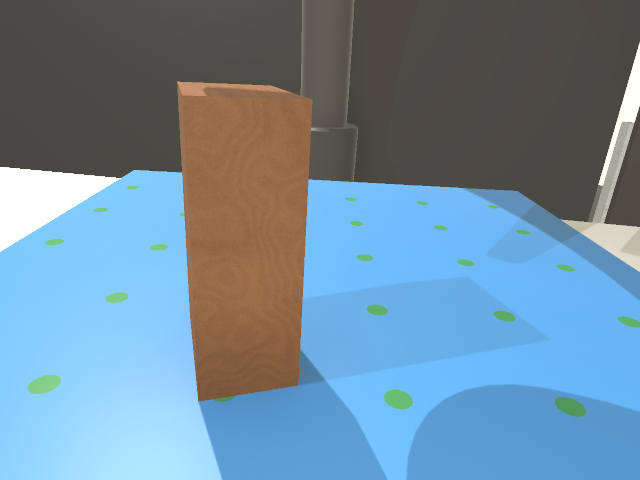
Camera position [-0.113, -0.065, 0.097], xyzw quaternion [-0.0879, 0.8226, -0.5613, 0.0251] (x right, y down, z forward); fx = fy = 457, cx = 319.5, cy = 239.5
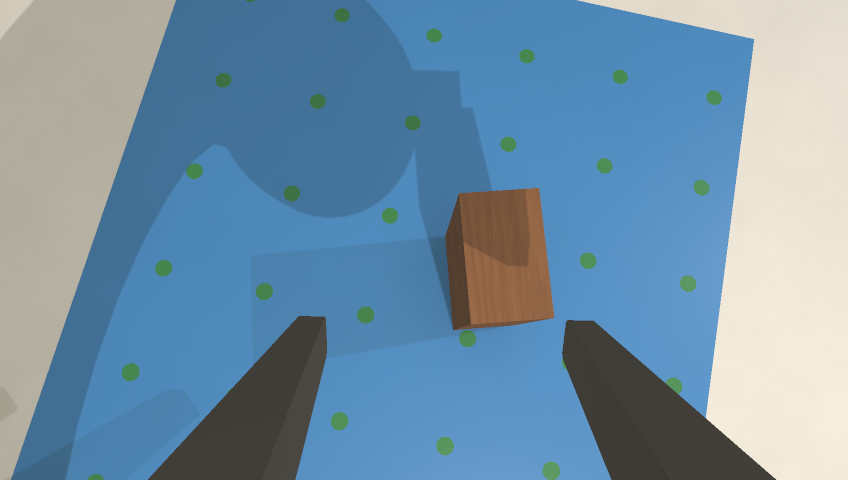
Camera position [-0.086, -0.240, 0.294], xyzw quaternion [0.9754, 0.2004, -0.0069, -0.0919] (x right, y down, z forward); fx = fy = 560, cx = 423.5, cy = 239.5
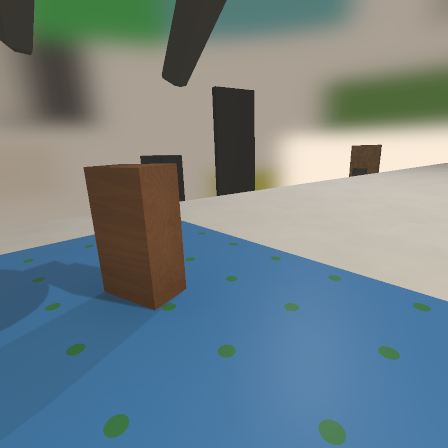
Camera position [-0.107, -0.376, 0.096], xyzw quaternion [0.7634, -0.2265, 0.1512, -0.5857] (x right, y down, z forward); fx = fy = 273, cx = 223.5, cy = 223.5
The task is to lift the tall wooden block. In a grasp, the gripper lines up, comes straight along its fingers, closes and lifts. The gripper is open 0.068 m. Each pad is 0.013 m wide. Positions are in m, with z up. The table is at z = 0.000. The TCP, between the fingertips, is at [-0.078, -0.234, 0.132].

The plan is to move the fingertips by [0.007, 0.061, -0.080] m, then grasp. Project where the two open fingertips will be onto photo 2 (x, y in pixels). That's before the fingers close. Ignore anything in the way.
[425, 216] and [577, 218]

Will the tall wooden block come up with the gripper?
Yes
